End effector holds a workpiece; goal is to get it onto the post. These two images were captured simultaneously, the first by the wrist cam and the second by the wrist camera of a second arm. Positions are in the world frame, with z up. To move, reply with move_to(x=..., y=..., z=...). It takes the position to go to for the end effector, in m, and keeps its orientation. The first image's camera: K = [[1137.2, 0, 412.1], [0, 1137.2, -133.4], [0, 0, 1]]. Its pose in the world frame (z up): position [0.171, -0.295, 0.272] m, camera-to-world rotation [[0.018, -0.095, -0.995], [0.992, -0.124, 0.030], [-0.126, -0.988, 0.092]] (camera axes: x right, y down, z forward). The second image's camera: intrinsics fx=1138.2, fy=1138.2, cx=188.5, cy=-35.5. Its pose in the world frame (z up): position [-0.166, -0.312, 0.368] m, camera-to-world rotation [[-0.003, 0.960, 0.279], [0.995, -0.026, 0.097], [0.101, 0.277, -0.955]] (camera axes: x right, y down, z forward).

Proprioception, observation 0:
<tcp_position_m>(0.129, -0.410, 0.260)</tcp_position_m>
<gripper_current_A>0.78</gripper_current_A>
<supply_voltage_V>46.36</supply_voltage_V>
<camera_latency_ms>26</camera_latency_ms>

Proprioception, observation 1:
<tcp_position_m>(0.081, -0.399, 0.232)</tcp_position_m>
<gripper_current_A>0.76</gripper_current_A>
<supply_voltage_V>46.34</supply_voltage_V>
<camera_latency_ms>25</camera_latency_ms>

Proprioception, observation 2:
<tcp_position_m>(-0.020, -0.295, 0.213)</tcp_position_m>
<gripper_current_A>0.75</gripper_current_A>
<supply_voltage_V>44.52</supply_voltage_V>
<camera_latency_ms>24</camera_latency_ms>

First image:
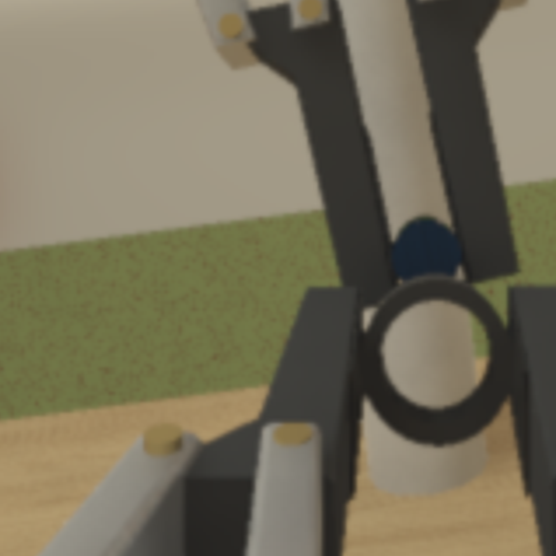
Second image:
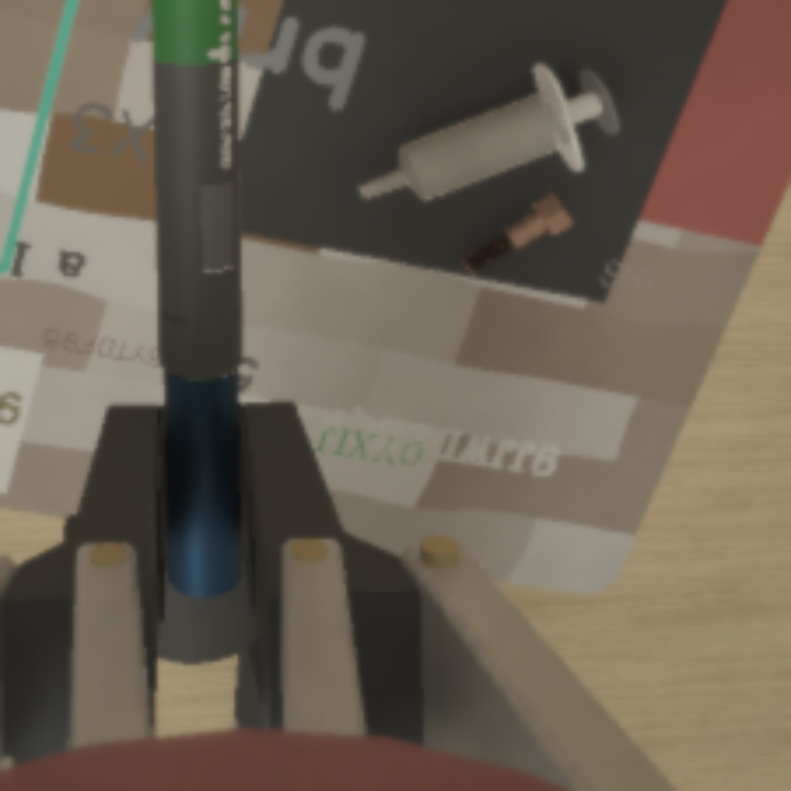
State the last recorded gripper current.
0.75 A
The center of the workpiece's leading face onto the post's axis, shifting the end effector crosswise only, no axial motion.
move_to(x=-0.023, y=-0.295, z=0.227)
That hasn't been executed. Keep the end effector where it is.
move_to(x=-0.020, y=-0.295, z=0.213)
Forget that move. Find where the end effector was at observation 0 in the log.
(0.129, -0.410, 0.260)
